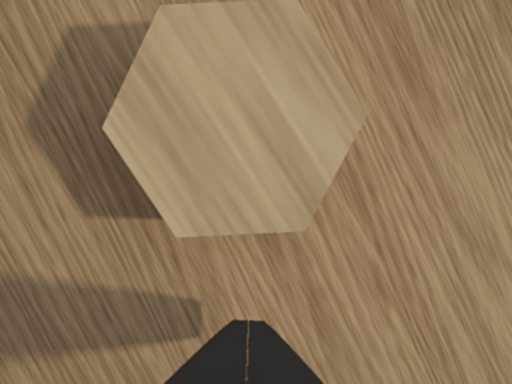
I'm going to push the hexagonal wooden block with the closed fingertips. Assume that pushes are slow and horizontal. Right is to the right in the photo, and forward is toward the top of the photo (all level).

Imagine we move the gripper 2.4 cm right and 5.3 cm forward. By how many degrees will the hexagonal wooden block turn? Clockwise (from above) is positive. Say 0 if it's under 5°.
-23

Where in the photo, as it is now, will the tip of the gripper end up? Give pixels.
[317, 188]

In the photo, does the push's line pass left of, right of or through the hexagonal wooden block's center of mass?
Right of it

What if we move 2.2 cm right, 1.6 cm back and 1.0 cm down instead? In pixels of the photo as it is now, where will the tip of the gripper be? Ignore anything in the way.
[307, 366]

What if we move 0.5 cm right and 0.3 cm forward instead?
[262, 329]

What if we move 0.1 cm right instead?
[250, 339]

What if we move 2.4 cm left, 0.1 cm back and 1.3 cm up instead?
[171, 359]
